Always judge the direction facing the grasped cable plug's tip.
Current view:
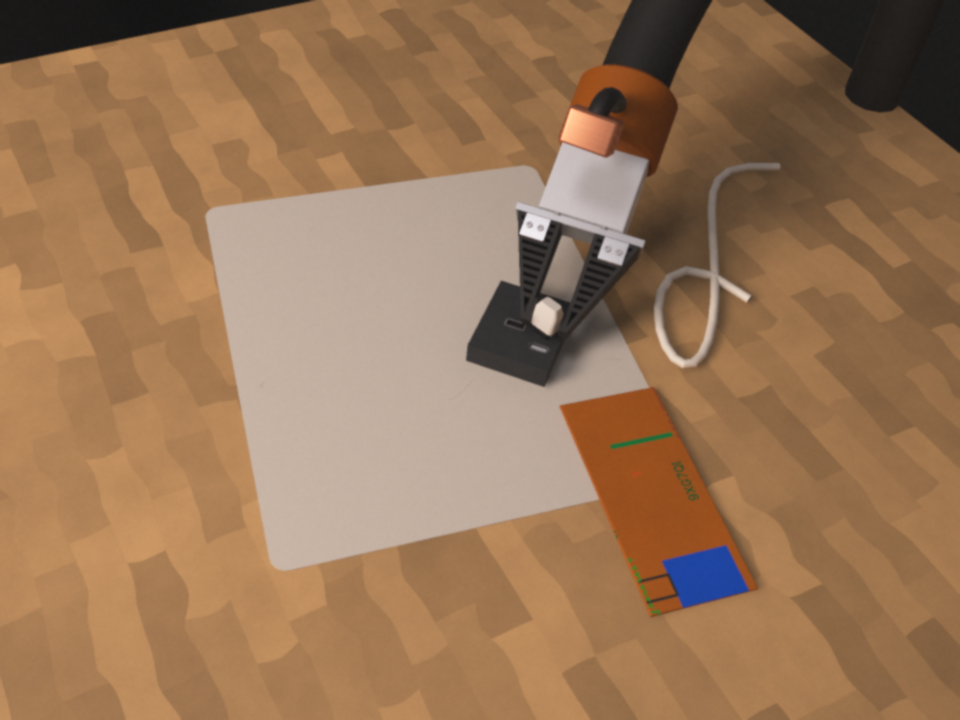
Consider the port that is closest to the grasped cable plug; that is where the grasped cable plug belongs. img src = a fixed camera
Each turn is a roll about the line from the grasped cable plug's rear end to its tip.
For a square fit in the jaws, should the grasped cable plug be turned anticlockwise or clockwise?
Clockwise
